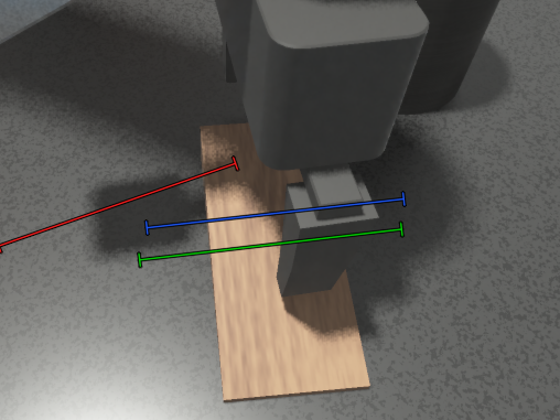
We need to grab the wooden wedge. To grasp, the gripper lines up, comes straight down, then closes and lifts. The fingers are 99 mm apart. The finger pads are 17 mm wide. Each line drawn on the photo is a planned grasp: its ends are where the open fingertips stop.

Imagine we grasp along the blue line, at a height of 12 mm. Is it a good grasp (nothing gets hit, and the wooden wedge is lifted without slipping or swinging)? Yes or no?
Yes
